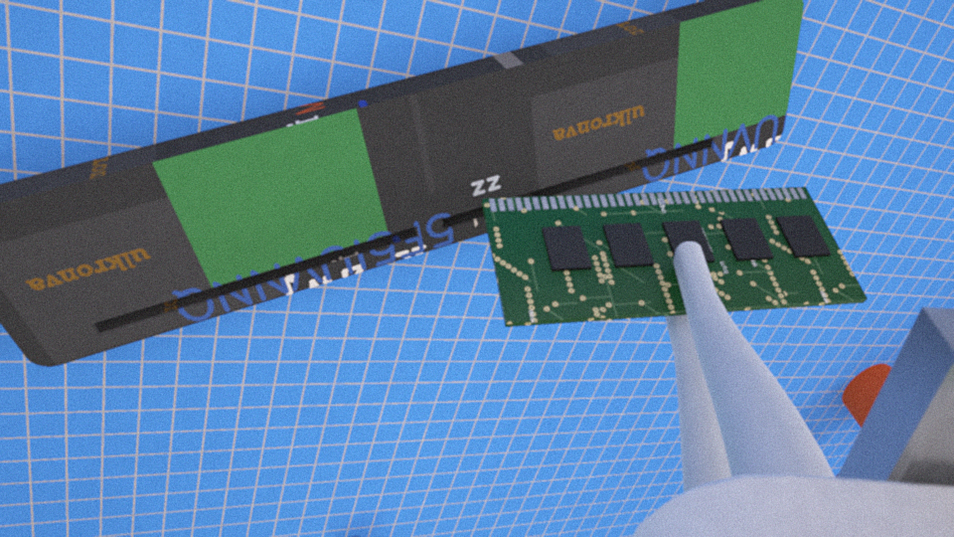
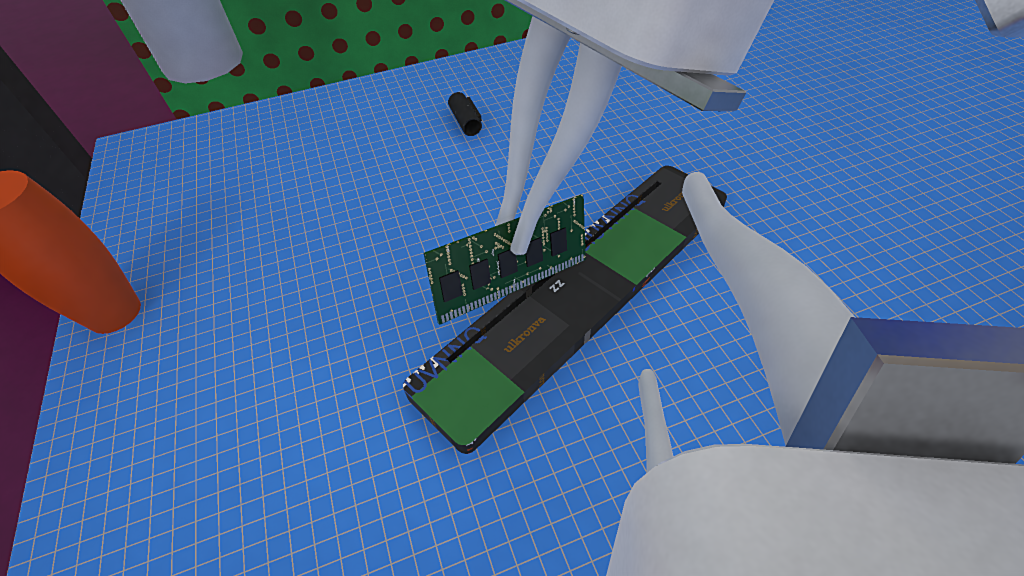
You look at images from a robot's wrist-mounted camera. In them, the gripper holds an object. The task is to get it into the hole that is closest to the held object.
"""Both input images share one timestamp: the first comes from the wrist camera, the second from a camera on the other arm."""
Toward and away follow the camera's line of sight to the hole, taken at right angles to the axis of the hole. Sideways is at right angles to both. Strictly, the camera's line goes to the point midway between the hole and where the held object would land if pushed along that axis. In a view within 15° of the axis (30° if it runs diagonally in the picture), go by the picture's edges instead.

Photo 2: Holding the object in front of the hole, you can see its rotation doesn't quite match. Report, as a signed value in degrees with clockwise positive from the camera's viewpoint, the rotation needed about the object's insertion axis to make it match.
-9.2 degrees
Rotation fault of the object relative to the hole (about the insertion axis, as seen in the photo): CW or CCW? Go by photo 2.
CW
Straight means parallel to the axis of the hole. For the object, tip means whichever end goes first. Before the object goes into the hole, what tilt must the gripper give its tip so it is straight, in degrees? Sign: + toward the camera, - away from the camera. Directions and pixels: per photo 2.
-20.8°
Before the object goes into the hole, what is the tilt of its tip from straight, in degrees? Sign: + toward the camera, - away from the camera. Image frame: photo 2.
+20.8°
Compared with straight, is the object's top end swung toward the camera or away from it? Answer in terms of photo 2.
The top end is swung away from the camera.
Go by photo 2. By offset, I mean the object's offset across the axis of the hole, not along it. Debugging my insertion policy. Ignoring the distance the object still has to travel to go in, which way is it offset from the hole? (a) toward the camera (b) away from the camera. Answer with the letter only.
a
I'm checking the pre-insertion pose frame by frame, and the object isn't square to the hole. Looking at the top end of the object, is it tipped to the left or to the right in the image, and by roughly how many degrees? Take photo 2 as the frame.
To the left, about 1.9°
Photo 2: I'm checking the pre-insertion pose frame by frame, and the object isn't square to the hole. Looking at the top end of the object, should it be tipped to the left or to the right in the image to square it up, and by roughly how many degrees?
To the right, about 1.9°
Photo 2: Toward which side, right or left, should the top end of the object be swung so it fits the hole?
right
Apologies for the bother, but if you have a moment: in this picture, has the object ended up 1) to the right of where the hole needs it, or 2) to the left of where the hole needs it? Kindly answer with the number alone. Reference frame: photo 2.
1
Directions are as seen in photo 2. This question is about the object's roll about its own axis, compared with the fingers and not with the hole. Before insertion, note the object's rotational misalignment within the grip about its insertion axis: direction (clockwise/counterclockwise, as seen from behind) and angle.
Clockwise, 1.6°
